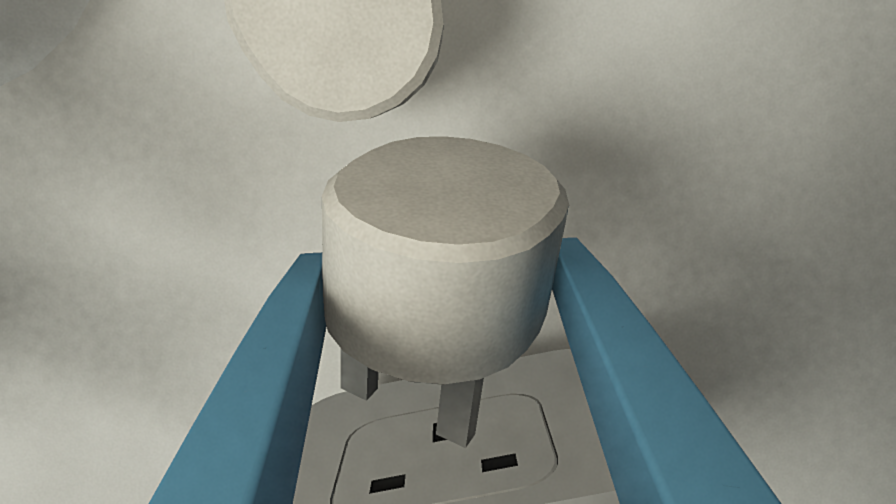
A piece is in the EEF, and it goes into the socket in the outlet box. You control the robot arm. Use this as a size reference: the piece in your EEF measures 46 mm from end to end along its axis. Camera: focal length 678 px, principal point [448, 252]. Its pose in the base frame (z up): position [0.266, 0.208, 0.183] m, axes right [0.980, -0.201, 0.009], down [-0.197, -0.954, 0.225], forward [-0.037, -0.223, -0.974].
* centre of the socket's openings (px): [443, 448]
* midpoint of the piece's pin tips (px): [430, 384]
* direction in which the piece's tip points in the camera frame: [-0.09, 0.84, 0.53]
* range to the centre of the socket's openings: 14.6 cm
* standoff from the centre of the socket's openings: 14 mm
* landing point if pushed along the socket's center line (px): [443, 442]
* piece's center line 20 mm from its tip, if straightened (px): [409, 292]
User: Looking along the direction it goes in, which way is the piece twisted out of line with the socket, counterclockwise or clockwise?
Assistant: It's twisted 30° clockwise out of line.
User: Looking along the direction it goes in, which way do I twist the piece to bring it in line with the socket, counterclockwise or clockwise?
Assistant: Twist it 30° counterclockwise.
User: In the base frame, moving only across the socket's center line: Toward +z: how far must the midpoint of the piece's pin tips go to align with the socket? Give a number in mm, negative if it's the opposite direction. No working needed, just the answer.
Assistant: 2
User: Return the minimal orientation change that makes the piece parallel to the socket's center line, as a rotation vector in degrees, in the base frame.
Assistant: [-19, 0, 16]
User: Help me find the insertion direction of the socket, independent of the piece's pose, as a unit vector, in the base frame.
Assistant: [0.00, -1.00, 0.00]
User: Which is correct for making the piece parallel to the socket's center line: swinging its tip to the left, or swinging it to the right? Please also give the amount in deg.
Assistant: right, 13°
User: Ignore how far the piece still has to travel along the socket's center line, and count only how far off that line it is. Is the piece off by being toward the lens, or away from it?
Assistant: Away from the lens, 2 mm.
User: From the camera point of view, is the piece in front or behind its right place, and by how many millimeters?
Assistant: Behind, 2 mm
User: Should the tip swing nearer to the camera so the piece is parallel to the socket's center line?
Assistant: yes
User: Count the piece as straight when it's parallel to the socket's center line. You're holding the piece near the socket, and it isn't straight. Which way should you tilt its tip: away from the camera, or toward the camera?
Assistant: toward
